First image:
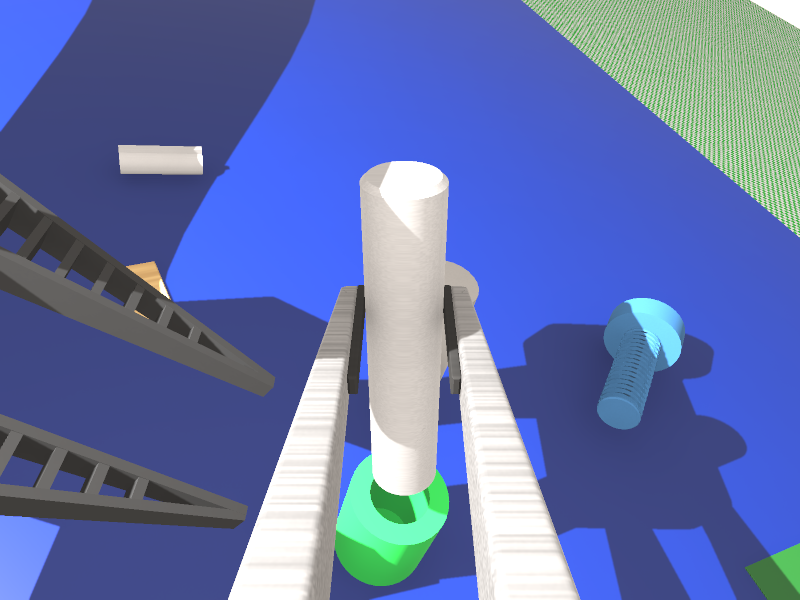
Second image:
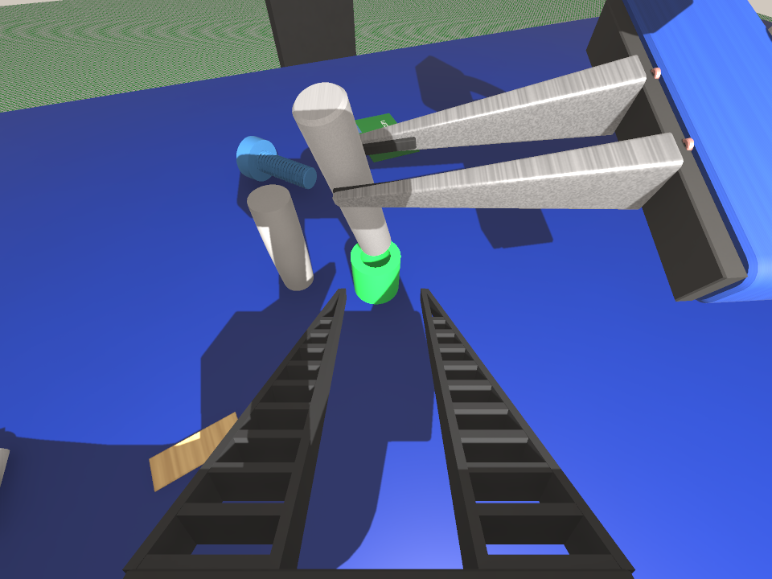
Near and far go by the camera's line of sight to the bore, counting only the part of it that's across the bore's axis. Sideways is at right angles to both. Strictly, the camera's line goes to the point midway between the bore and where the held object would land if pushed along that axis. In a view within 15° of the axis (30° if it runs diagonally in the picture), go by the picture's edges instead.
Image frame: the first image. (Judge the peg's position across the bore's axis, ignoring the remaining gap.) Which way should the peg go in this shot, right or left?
It should go right.
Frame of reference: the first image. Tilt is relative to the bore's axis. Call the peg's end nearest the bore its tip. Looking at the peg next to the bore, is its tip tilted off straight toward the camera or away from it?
Its tip is tilted off toward the camera.
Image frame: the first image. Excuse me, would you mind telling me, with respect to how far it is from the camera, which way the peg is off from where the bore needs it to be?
Too near the camera
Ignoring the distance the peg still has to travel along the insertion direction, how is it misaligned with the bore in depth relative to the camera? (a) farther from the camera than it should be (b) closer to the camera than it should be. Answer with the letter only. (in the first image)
b
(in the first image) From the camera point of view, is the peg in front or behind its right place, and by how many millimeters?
In front, 1.2 mm
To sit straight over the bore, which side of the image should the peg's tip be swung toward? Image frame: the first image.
Left
